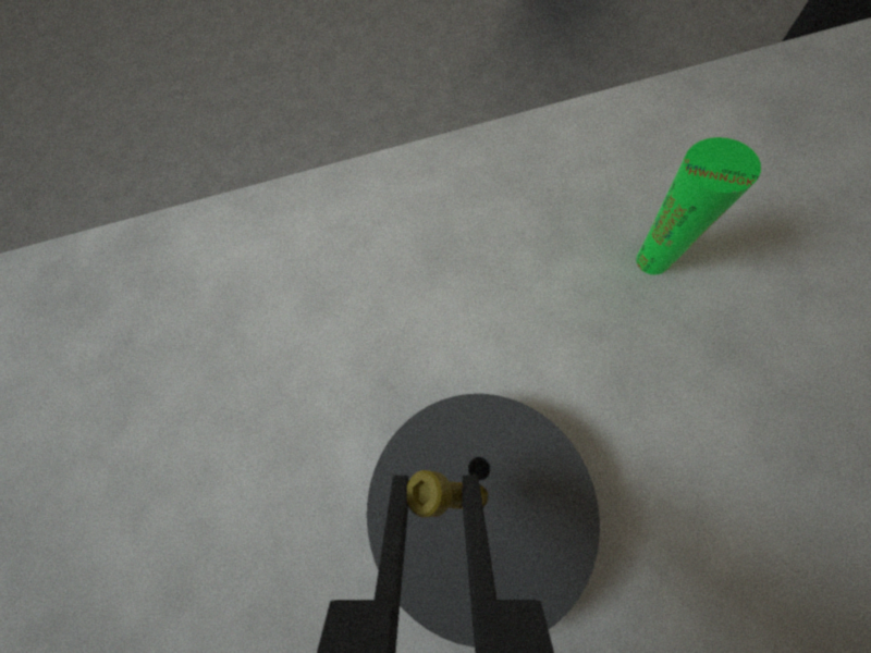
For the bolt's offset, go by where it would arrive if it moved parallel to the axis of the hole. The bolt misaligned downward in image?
Yes
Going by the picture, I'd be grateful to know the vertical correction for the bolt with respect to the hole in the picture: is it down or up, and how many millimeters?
Up, 12.2 mm
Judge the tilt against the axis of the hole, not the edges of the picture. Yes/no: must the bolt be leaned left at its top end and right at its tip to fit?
no
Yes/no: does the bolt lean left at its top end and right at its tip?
yes
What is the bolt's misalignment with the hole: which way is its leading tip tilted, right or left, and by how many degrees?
Right, 26.6 degrees
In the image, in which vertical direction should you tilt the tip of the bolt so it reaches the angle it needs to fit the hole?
Up
